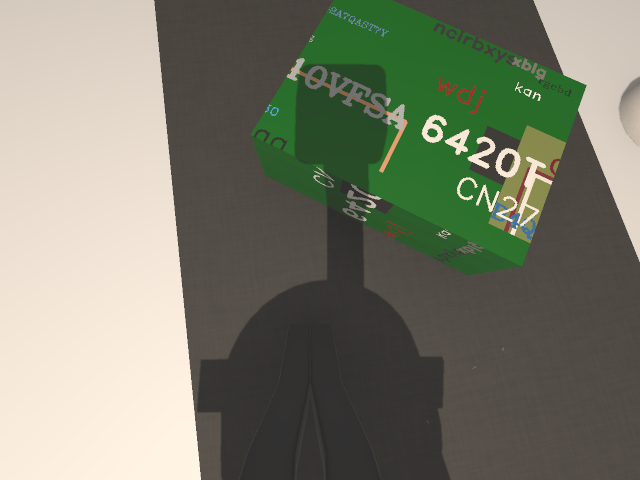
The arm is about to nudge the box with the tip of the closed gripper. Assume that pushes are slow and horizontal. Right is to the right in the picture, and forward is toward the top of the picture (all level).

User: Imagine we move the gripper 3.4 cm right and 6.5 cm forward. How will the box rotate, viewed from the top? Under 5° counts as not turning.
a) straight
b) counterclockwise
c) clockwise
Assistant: a

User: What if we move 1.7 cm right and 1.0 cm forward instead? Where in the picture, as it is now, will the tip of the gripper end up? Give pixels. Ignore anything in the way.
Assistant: (348, 311)

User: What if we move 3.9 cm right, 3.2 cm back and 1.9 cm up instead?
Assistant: (420, 434)

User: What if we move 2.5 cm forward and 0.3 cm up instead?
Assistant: (310, 275)
